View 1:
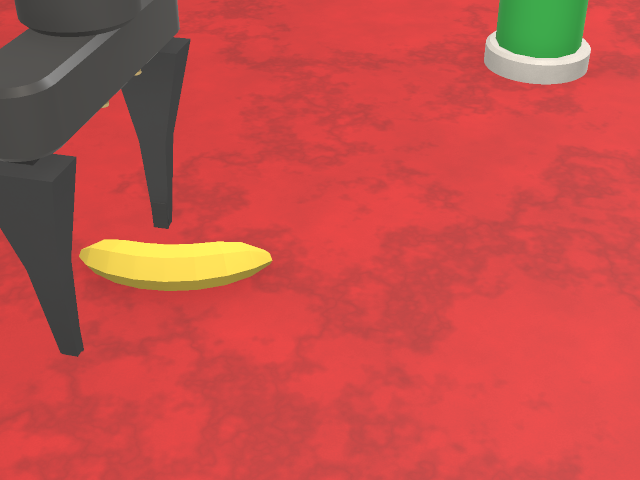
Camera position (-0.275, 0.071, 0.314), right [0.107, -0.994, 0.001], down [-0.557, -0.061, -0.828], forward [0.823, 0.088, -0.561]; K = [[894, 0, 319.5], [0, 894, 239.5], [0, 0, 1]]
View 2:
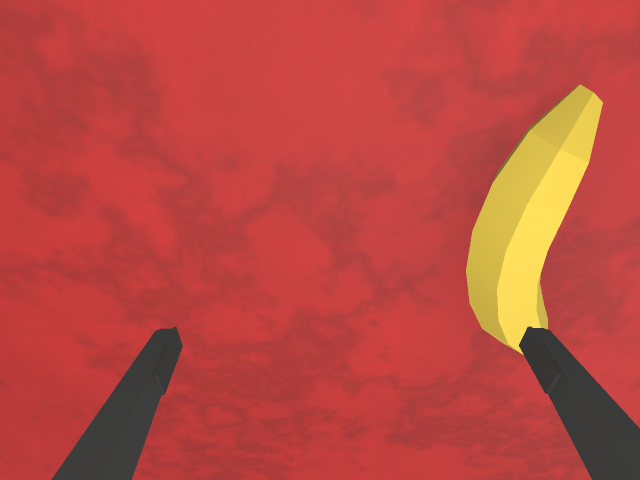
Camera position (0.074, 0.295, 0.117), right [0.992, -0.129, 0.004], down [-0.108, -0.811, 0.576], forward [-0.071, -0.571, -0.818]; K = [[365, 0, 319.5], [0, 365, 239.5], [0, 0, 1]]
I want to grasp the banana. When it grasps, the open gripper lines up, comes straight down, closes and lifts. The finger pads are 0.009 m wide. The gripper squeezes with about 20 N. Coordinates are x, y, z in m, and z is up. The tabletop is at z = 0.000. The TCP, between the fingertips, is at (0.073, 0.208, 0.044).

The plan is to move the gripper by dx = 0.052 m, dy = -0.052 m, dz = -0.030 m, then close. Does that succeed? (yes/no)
no

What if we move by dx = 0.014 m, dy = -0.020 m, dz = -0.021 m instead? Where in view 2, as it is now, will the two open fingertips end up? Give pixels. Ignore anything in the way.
(251, 323) and (524, 322)

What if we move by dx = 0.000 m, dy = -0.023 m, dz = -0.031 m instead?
(223, 312) and (477, 312)

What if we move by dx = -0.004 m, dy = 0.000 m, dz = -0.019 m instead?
(184, 294) and (484, 294)

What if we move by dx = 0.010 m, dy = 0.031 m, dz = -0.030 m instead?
(204, 193) and (530, 193)
